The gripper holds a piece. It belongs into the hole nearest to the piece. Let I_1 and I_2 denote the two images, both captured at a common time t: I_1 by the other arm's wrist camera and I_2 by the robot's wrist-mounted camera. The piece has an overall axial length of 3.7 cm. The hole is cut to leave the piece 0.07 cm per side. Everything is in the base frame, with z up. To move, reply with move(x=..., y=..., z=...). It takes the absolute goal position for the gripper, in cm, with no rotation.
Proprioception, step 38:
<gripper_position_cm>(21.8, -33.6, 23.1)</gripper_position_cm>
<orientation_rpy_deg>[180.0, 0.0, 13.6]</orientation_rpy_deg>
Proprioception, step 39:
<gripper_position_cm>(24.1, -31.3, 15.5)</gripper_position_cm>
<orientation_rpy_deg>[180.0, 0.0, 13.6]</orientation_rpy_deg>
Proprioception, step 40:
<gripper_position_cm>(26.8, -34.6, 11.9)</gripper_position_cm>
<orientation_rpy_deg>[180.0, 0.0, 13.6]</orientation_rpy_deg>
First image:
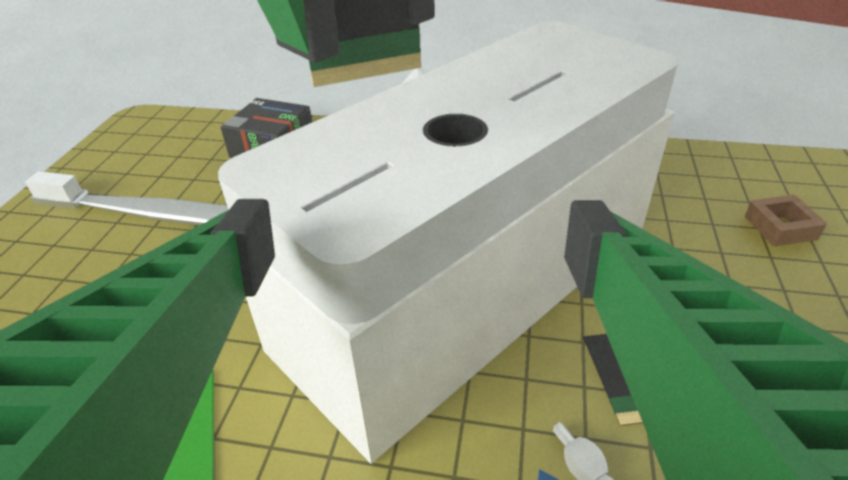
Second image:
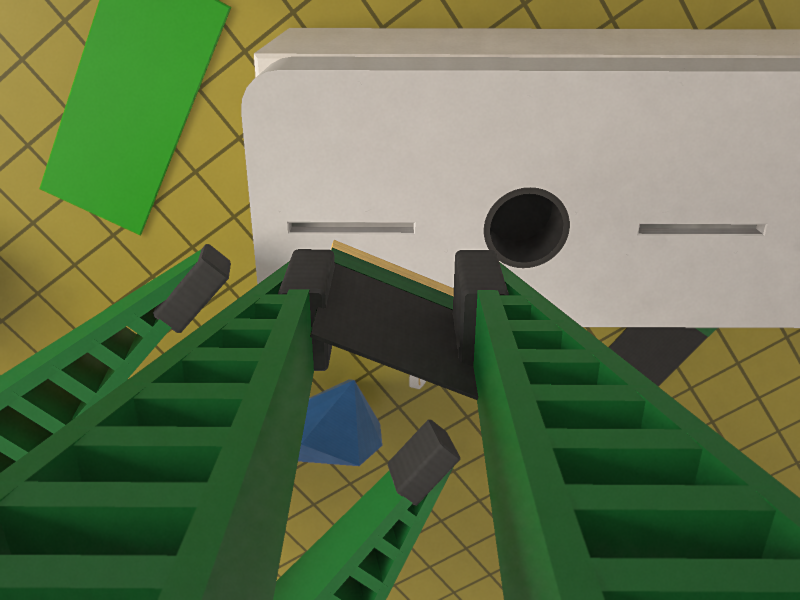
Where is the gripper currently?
(26.8, -34.6, 11.9)
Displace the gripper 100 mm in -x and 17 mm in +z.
move(x=16.8, y=-34.6, z=13.6)
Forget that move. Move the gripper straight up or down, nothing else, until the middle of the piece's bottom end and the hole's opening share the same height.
move(x=26.8, y=-34.6, z=9.3)
